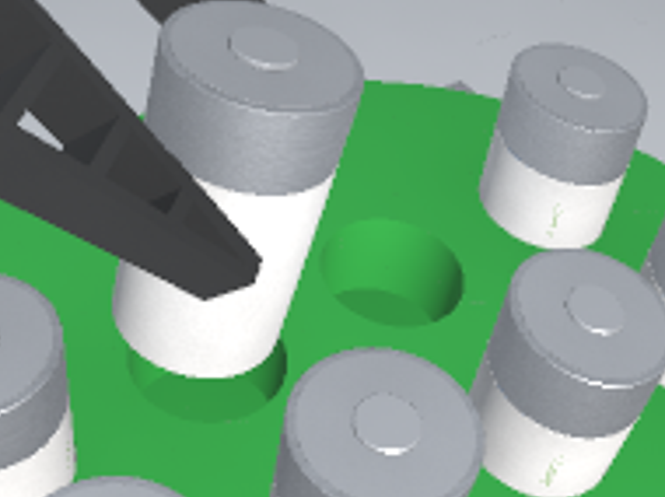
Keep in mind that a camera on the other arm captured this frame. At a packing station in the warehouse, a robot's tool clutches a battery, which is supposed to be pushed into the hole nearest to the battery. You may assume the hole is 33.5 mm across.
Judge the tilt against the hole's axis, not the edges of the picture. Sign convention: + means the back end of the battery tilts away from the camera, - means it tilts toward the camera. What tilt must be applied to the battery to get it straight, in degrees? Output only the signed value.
-3

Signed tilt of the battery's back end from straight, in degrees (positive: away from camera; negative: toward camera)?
+3°

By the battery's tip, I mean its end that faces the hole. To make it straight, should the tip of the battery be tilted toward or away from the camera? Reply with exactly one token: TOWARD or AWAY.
AWAY

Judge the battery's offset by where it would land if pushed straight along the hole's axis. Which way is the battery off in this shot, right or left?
It's off to the left.

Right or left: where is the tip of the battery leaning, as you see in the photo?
left

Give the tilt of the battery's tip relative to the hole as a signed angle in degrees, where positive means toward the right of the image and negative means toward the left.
-9°

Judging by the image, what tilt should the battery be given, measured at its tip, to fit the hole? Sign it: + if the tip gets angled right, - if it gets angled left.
9°

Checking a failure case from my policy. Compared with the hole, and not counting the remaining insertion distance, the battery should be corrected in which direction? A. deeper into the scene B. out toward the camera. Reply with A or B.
A

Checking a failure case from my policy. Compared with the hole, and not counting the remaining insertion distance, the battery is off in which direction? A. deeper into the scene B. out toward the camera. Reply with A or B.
B
